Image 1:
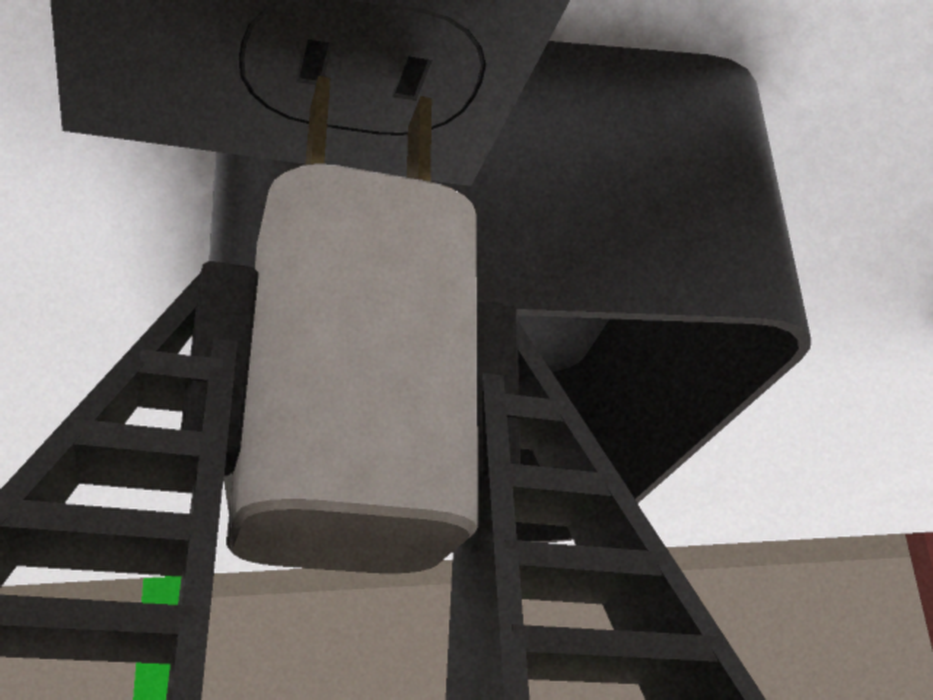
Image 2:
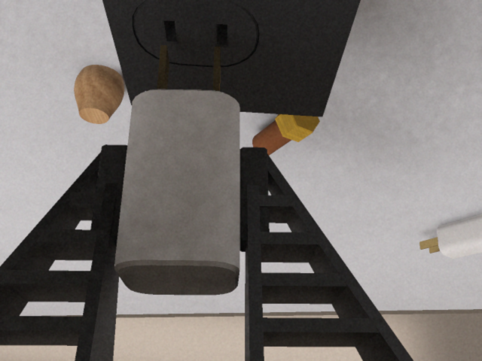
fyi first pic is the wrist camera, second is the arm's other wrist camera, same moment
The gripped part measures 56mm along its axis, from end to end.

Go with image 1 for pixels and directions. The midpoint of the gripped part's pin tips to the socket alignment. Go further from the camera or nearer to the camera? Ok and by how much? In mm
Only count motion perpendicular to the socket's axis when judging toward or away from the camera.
Further, 0.7 mm
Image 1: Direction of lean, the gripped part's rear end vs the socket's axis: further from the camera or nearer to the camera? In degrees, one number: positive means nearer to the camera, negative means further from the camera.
1
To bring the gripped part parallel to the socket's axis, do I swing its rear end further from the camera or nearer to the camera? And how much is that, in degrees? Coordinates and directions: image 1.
Further, 1 degree
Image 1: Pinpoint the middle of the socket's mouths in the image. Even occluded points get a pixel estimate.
(363, 71)
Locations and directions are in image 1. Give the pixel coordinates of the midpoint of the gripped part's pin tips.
(370, 100)
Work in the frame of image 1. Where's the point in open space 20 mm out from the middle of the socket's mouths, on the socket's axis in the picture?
(364, 203)
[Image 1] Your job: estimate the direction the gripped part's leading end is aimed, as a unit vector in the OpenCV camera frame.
[0.00, -0.90, 0.43]
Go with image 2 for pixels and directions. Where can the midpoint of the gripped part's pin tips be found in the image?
(191, 53)
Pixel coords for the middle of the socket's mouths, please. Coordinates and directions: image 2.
(196, 34)
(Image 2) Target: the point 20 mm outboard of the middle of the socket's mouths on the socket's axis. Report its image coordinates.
(188, 101)
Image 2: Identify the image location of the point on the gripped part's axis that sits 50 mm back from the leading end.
(181, 250)
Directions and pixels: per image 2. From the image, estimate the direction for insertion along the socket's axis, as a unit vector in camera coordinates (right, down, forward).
[0.05, -0.90, 0.44]
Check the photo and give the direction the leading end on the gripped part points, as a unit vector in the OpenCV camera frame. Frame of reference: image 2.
[0.00, -0.90, 0.43]
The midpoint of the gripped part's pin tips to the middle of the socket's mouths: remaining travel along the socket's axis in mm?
5.3 mm
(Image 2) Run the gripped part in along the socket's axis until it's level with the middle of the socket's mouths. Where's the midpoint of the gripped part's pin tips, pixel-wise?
(193, 36)
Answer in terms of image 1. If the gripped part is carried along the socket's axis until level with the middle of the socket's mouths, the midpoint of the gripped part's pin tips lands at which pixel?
(370, 67)
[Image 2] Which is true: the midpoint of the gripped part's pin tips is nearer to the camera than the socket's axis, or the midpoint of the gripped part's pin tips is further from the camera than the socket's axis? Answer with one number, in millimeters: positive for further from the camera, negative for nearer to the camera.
0.9
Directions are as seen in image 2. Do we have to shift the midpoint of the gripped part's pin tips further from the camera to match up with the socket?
No
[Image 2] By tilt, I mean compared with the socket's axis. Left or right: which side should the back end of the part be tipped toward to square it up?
Left
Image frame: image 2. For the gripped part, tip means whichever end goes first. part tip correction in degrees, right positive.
3
